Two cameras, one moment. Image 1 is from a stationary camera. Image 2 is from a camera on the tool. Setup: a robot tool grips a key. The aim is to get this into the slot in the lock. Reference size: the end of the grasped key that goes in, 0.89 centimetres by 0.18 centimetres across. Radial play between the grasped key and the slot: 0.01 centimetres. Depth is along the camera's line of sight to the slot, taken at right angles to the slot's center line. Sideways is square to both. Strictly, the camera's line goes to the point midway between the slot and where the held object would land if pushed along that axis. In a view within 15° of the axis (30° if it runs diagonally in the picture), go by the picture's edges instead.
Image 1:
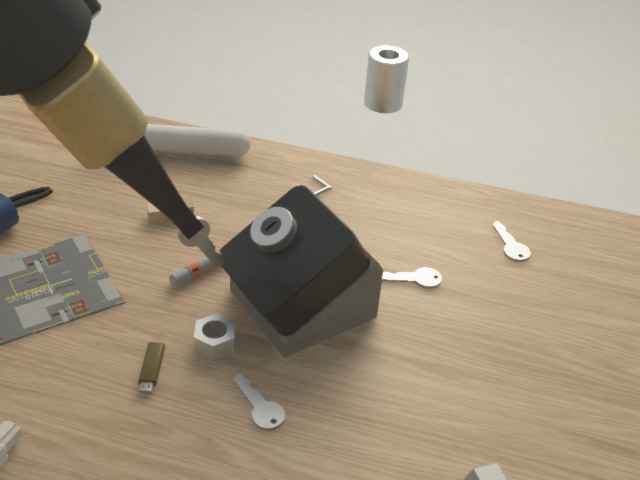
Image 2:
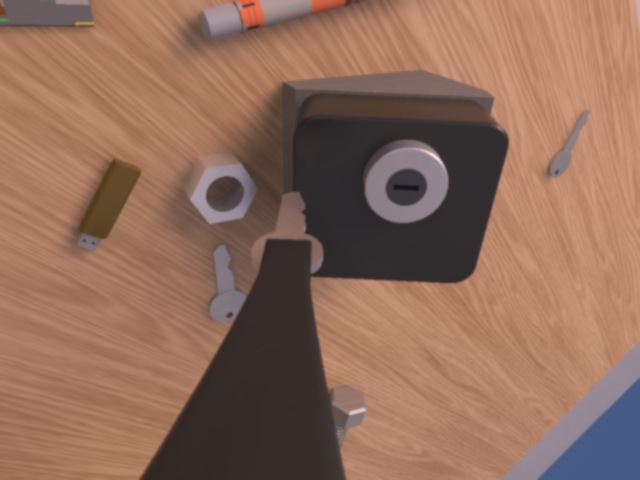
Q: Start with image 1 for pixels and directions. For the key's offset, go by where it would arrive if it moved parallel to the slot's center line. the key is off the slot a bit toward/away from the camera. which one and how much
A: toward, 2.5 mm

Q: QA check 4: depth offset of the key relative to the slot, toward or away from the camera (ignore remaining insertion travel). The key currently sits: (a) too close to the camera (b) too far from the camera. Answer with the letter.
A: a

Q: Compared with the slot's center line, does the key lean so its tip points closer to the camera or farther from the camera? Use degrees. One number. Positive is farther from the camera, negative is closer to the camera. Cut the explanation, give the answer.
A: -0.3

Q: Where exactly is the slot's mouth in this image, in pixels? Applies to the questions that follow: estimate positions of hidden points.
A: (270,225)

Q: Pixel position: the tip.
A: (222,263)

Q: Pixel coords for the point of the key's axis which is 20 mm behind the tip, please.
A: (207,247)

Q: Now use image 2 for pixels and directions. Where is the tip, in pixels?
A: (295,194)

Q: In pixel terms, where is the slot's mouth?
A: (406,187)

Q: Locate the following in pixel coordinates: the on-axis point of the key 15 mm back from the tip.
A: (292,214)

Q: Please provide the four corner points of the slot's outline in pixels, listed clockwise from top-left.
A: (393,184), (419,185), (418,190), (393,189)

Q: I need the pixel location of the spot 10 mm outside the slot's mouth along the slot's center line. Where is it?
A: (410,200)

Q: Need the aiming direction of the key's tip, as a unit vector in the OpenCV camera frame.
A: [0.02, -0.53, 0.85]

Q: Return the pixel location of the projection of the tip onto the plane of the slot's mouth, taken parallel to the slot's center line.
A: (296,188)

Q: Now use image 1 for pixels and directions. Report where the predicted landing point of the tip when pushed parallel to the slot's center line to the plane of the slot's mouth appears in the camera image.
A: (225,267)
